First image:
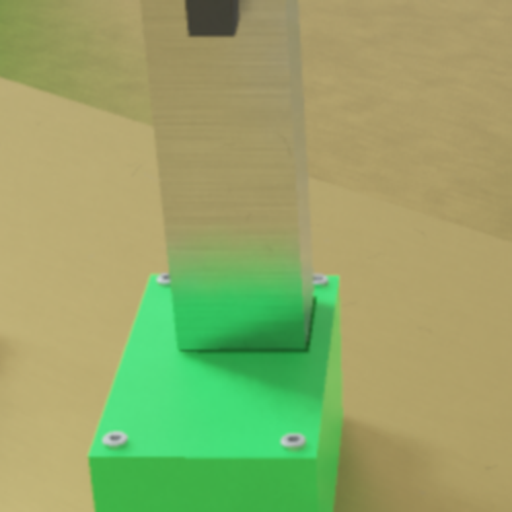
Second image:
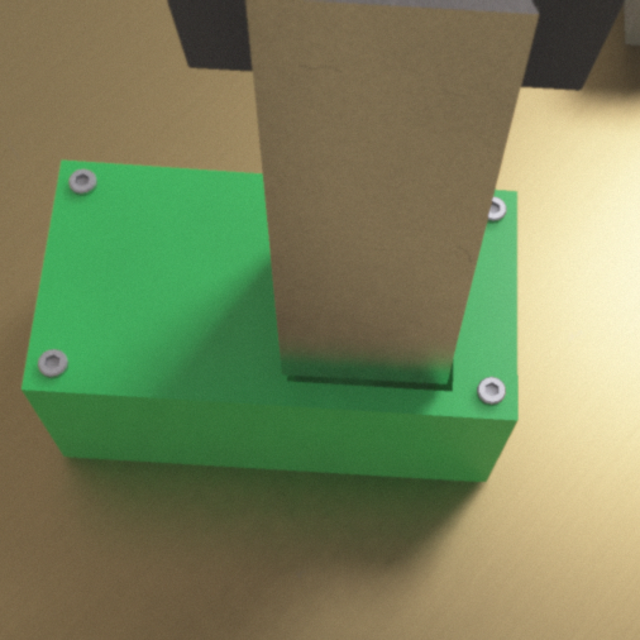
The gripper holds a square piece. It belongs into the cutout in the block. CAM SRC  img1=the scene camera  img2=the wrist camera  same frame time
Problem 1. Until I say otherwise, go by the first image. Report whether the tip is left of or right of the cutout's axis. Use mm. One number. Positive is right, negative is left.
-1
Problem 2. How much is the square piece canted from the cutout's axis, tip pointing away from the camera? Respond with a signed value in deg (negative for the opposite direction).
1
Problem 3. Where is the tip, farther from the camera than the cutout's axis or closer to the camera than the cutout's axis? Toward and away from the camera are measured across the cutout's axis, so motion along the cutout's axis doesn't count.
closer
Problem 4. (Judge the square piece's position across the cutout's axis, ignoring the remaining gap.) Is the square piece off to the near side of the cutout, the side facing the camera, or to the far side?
near
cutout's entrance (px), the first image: (250, 323)
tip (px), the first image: (248, 323)
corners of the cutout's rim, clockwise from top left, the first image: (195, 295), (317, 296), (308, 353), (178, 351)
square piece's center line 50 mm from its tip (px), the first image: (233, 140)
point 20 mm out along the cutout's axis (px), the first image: (246, 252)
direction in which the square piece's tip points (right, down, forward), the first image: [0.00, 0.83, 0.55]
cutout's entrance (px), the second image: (374, 310)
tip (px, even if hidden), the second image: (368, 307)
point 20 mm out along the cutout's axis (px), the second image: (379, 267)
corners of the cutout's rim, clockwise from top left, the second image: (298, 233), (456, 244), (452, 391), (287, 381)
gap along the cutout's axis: 1 mm
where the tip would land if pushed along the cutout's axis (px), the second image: (368, 308)
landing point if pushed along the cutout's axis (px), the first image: (248, 325)
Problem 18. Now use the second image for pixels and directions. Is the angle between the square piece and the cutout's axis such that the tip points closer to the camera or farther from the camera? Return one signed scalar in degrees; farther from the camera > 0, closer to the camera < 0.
-1
